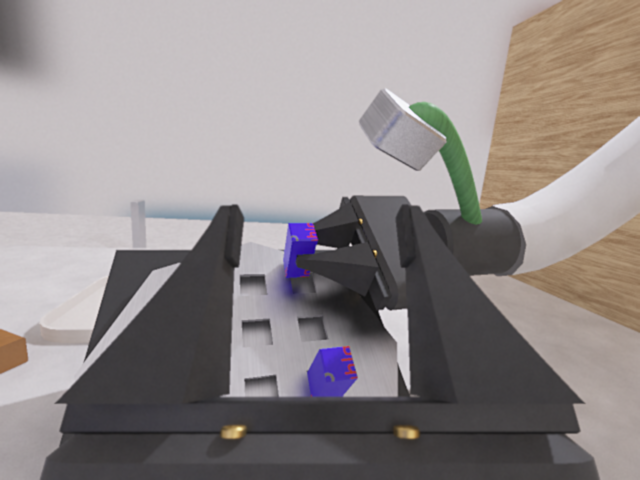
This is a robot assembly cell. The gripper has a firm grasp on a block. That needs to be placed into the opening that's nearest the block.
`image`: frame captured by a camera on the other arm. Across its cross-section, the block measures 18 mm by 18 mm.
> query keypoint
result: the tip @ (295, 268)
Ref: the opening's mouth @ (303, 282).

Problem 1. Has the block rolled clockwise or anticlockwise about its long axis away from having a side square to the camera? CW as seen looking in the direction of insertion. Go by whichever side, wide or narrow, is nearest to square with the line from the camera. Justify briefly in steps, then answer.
Across its tip, its midline runs from (285, 269) to (305, 268)
Square to the camera, that would run from (285, 267) to (305, 270)
So it's rolled about 17° anticlockwise
So: Anticlockwise
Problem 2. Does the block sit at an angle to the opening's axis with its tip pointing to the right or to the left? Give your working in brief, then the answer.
Tip at (295, 268)
30 mm back along its center line: (300, 242)
If it were straight, that would be at (303, 243)
The difference has a component of 2.7 px to the left
At about 1.39 px/mm, that's 2.7 / 1.39 = 1.9 mm
Its back end leans asin(1.9 / 30) = 4° that way, so its tip points to the right
So: Right
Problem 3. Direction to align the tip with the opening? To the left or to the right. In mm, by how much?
Right, 8.8 mm
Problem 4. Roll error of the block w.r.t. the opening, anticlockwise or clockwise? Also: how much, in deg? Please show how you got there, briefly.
Across its tip, its midline runs from (285, 269) to (305, 268)
Matched to the opening, that would run from (285, 269) to (305, 268)
So it's rolled about 0°
So: 0°
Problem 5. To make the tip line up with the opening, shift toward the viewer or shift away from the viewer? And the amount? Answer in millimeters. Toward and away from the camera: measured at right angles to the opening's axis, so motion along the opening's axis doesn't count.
Toward, 9.4 mm
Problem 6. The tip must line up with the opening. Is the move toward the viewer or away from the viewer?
Toward
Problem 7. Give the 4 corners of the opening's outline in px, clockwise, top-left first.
(289, 273), (312, 272), (317, 292), (292, 293)
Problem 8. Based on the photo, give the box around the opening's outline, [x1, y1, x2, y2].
[289, 272, 317, 293]
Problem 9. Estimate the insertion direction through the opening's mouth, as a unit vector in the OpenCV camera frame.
[-0.23, 0.68, 0.69]
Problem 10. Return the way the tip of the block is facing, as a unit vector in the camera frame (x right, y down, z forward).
[-0.17, 0.71, 0.69]
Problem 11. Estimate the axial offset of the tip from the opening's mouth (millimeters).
1.9 mm
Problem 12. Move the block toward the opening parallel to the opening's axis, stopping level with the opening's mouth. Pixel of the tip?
(295, 270)
